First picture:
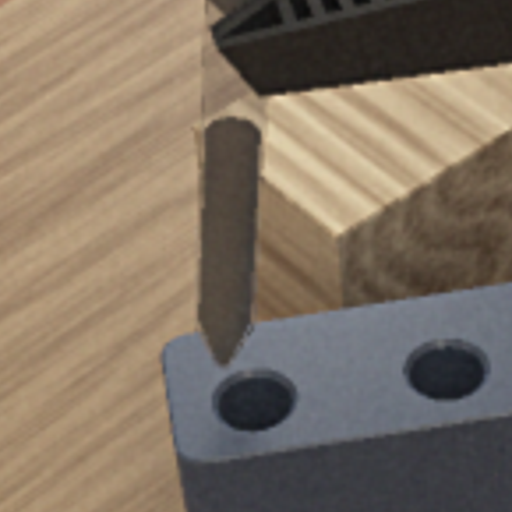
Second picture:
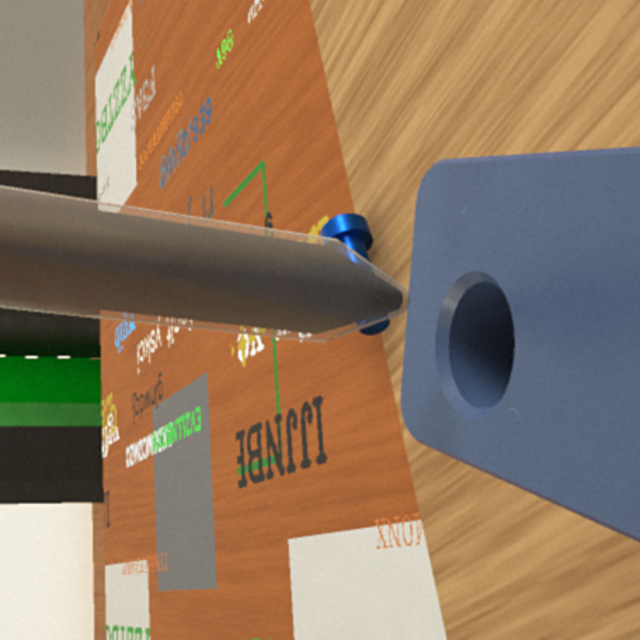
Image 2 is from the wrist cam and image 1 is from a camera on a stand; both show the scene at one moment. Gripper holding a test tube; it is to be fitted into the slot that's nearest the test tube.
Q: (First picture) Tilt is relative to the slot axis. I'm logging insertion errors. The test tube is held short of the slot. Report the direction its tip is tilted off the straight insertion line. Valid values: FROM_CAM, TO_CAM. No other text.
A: TO_CAM

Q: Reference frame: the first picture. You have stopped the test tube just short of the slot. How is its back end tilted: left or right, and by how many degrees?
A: Right, 8°

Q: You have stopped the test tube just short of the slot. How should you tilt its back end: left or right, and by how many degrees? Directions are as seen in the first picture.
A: Left, 8°

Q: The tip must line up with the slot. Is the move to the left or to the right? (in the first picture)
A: right

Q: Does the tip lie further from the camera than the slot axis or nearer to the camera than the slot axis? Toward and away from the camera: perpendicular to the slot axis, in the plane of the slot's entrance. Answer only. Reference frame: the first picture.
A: further

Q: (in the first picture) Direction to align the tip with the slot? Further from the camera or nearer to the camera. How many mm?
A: 3.9 mm nearer
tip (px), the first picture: (222,364)
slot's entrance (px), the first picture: (254,399)
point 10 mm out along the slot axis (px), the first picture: (249,361)
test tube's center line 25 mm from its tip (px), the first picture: (227,253)
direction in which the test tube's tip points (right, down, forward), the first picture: [-0.03, 0.75, 0.66]
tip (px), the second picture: (402,300)
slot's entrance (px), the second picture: (472,344)
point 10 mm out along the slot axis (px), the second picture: (386,342)
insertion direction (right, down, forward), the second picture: [0.96, 0.03, 0.28]
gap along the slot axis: 6.1 mm
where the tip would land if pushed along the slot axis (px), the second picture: (452,302)
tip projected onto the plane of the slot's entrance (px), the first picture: (225,388)

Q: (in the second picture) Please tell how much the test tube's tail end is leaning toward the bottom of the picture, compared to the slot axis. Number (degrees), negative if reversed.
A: -4

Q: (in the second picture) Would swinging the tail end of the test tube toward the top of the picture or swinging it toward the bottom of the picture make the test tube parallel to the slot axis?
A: down

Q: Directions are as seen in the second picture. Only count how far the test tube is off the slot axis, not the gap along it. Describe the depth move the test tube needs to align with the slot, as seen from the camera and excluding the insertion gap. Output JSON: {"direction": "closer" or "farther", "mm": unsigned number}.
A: {"direction": "closer", "mm": 4.4}

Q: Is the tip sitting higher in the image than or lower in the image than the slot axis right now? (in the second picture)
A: higher

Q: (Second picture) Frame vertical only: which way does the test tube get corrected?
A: Toward the bottom
